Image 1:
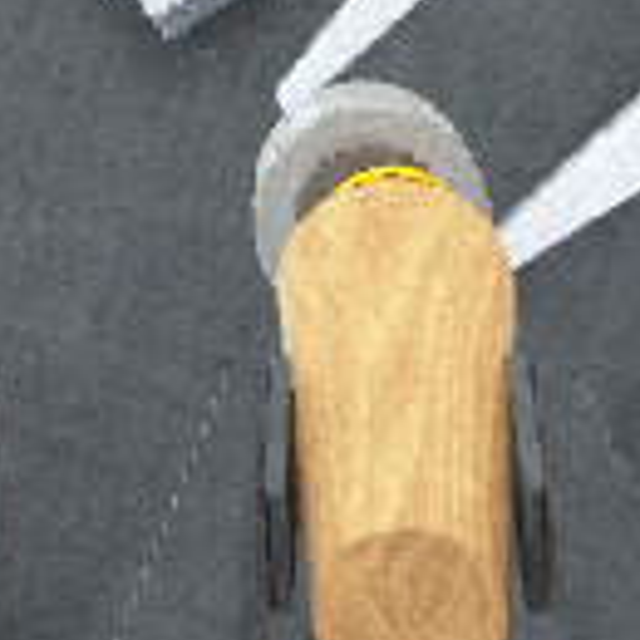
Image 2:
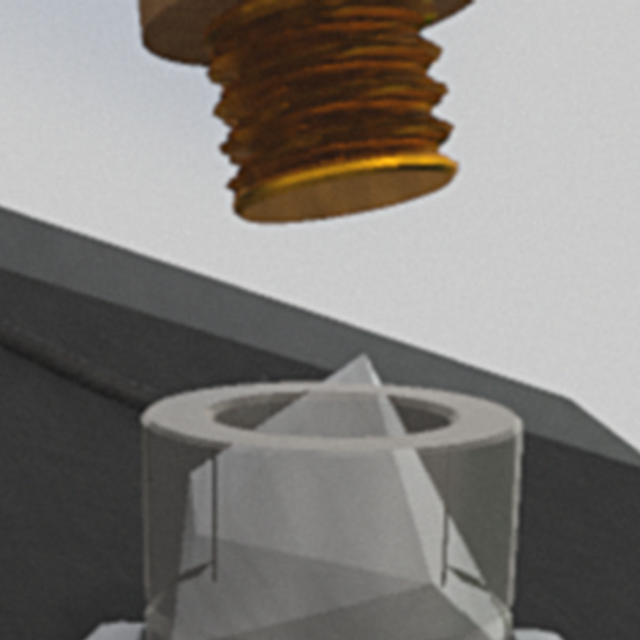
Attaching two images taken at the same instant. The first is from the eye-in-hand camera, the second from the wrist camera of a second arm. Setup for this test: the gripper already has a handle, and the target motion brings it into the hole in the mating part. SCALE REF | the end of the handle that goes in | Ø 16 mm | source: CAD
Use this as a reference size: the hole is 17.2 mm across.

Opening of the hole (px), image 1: (372, 223)
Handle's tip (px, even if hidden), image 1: (392, 230)
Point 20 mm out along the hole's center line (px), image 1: (382, 260)
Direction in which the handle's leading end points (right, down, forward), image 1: [0.09, -0.28, 0.96]
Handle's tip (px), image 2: (346, 199)
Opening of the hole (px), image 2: (332, 412)
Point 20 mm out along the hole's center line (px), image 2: (337, 118)
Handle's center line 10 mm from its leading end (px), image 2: (321, 47)
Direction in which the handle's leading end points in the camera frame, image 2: [0.17, 0.98, 0.10]
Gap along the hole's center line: 15 mm
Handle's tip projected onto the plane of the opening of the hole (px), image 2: (342, 419)
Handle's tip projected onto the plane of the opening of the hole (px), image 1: (384, 204)
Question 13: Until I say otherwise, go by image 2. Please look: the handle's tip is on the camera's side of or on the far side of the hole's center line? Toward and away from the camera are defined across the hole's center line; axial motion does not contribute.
Camera's side
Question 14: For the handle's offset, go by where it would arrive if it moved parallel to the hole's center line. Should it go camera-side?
No.
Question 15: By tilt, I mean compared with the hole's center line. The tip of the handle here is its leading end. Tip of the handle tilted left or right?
Right
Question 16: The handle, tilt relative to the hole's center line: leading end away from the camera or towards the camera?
Towards
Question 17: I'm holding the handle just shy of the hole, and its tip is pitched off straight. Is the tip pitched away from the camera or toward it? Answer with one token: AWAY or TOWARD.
TOWARD
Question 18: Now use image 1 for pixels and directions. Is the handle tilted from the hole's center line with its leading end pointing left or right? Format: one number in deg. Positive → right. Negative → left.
2.1
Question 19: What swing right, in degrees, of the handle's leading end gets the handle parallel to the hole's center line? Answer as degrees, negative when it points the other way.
-2.1
